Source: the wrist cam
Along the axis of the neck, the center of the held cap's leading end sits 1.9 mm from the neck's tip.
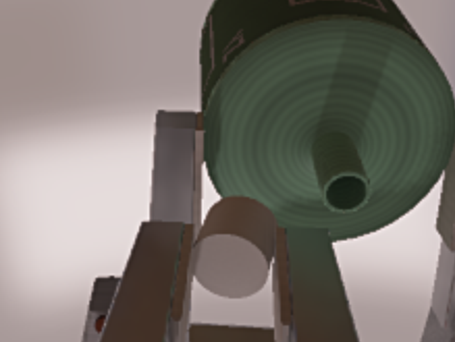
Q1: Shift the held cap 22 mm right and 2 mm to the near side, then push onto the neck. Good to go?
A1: No. Swing the held cap's rear end 14° right and 3° to the far side, pivoting on its leading end. Then make that move, and push it straight on.
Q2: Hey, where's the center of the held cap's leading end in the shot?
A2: (241, 226)
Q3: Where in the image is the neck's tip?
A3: (346, 193)
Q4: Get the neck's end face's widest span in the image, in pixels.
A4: 50 px
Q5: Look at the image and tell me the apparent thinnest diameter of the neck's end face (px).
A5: 41 px
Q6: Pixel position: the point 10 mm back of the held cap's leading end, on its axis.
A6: (232, 256)
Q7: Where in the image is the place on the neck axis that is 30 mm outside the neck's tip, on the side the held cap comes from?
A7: (378, 291)
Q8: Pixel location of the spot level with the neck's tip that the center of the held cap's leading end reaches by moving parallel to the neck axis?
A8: (241, 220)
